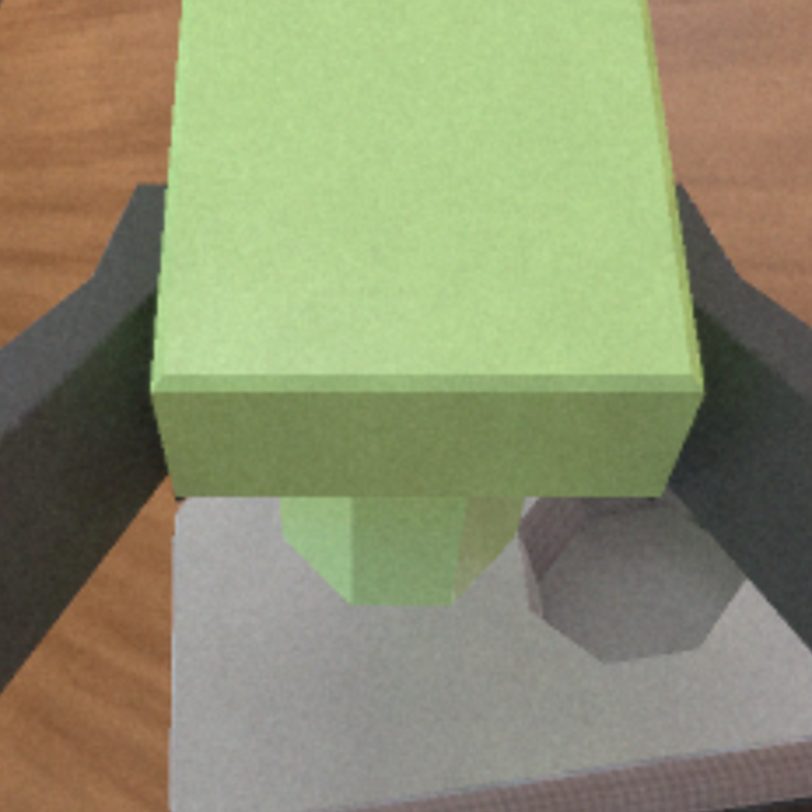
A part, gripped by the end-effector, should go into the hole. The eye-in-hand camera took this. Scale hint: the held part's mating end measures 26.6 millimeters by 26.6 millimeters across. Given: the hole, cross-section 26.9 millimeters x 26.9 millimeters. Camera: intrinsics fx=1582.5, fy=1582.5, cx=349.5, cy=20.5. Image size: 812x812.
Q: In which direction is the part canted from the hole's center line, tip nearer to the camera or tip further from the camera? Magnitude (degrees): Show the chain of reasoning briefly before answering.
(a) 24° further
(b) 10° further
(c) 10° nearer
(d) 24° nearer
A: Tip at [398, 489]
50 mm back along its center line: [411, 283]
If it were straight, that would be at [283, 239]
The difference has a component of 73.2 px nearer to the camera
At about 8.65 px/mm, that's 73.2 / 8.65 = 8.5 mm
Its back end leans asin(8.5 / 50) = 10° that way, so its tip points further from the camera
Answer: b
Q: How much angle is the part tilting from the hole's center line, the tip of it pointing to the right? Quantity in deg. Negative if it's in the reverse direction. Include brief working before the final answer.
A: Tip at [398, 489]
50 mm back along its center line: [411, 283]
If it were straight, that would be at [283, 239]
The difference has a component of 108.3 px to the right
At about 10.81 px/mm, that's 108.3 / 10.81 = 10.0 mm
Its back end leans asin(10.0 / 50) = 12° that way, so its tip points to the left
Answer: -12
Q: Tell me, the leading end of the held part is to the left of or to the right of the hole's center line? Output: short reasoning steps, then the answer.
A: Tip at [398, 489], hole at [629, 549]
Gap along the axis ≈ 22.3 mm
Pushed straight in, it lands at [436, 572]
Its miss has a component of 189.6 px to the left
Scale that way ≈ 8.02 px/mm
Offset = 189.6 / 8.02 = 23.6 mm
Answer: Left
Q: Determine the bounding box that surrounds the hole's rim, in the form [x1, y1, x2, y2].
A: [518, 446, 745, 661]
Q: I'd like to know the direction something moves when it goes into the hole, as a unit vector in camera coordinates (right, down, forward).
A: [0.24, 0.68, 0.70]
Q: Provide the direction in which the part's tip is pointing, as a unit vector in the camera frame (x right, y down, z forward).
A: [0.00, 0.61, 0.79]
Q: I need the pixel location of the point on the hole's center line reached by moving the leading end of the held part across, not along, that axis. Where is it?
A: [607, 462]
